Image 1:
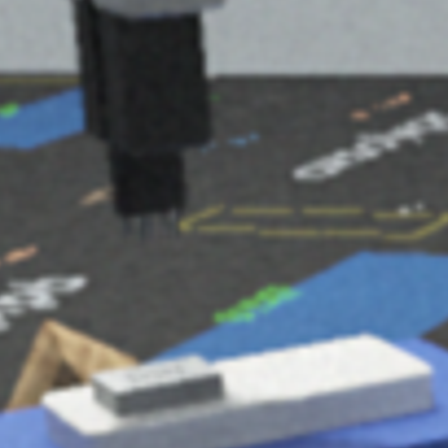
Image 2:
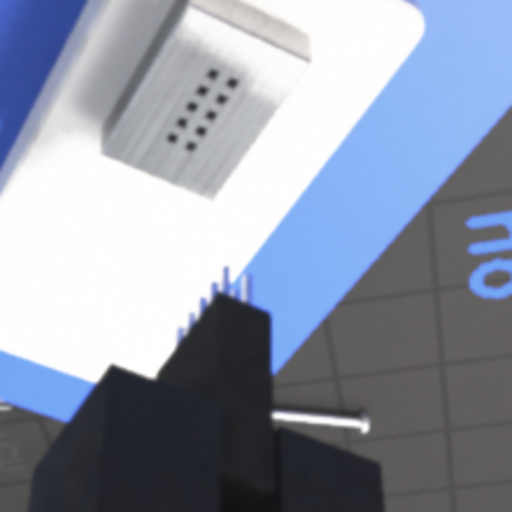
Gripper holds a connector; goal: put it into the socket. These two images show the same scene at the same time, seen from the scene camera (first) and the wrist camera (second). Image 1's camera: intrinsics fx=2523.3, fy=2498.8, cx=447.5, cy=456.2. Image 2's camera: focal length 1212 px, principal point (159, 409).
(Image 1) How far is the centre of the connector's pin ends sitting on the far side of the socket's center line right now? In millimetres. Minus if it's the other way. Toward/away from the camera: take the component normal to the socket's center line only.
4
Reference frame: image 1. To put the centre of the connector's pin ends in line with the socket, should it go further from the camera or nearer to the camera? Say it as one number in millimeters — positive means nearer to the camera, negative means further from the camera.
4
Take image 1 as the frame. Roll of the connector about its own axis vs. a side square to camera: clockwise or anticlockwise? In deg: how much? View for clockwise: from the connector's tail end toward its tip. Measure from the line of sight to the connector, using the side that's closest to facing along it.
Hard to tell from this view: somewhere between 8 degrees anticlockwise and 47 degrees anticlockwise. I'd look again from closer, or from another side.
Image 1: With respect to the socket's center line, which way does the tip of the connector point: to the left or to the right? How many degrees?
0 degrees
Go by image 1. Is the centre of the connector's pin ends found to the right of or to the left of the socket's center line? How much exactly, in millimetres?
2 mm right
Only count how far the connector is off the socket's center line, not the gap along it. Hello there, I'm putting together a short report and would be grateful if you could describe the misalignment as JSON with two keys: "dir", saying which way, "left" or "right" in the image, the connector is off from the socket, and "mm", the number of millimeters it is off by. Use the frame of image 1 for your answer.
{"dir": "right", "mm": 2}
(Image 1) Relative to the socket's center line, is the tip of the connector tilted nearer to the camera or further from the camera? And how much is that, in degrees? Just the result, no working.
1 degree further
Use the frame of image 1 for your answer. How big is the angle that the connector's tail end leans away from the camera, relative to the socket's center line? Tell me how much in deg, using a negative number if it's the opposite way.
-1
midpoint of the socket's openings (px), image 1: (156, 373)
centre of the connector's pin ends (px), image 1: (153, 238)
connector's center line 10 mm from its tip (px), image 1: (148, 191)
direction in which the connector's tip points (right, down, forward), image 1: [0.05, 0.95, 0.32]
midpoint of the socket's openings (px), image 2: (202, 111)
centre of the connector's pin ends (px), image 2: (212, 302)
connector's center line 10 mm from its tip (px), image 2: (211, 372)
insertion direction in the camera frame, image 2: [0.02, -0.76, 0.65]
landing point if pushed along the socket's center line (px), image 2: (211, 142)
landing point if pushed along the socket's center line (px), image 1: (166, 367)
